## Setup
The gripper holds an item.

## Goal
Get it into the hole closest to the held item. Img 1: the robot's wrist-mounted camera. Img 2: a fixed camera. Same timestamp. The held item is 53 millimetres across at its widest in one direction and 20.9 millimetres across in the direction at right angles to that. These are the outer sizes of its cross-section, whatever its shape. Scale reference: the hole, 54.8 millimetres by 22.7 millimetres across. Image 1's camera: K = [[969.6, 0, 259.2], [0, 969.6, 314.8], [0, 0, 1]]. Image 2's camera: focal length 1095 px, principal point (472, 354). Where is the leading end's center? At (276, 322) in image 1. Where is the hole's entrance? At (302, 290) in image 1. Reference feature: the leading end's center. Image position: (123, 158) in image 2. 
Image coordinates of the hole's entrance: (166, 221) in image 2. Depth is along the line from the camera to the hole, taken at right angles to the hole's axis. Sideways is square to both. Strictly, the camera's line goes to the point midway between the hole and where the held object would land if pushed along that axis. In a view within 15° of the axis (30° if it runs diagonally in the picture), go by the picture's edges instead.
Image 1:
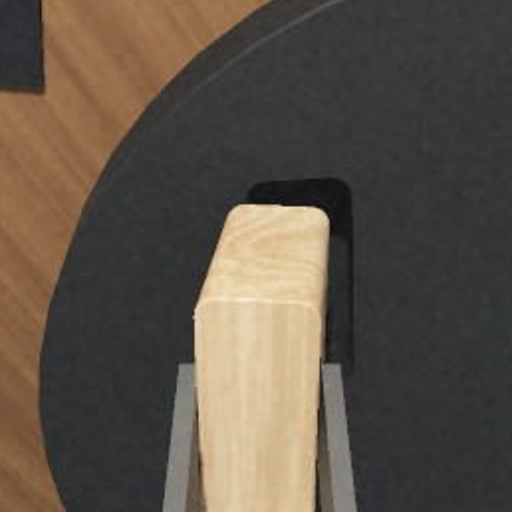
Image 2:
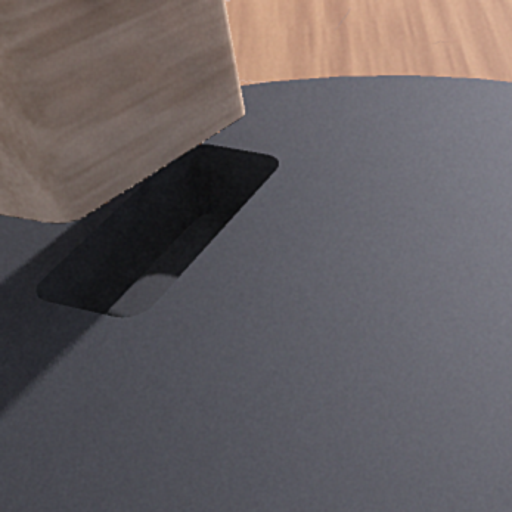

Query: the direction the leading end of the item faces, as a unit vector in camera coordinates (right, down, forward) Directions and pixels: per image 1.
[0.09, -0.45, 0.89]

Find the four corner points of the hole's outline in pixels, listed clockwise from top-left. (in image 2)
(24, 296), (189, 140), (287, 157), (137, 322)

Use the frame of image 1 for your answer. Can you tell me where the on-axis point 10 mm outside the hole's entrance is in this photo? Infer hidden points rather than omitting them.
(304, 315)

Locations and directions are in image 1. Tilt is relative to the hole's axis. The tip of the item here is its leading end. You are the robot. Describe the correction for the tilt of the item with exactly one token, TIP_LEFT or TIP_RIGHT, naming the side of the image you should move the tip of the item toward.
TIP_LEFT

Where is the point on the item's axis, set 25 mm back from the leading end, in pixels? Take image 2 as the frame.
(89, 19)

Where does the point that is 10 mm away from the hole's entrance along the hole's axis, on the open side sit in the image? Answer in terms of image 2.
(155, 175)

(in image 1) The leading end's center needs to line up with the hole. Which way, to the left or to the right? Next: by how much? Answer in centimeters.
Right, 0.6 cm

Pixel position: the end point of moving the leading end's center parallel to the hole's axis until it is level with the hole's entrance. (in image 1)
(275, 291)

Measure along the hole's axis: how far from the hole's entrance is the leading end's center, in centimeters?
1.2 cm

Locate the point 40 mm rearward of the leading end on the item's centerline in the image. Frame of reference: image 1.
(258, 424)

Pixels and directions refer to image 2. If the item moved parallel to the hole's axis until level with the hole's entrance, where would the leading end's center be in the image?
(139, 215)

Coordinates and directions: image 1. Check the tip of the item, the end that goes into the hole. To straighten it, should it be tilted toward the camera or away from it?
Toward the camera

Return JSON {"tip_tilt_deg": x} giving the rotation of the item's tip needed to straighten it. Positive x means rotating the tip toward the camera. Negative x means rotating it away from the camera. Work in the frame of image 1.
{"tip_tilt_deg": 7.4}

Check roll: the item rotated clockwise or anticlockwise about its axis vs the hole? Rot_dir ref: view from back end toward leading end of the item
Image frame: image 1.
Clockwise

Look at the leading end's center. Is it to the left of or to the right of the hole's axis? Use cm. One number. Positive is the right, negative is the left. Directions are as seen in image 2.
-0.5

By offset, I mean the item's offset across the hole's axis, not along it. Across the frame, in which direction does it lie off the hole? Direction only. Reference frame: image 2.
left
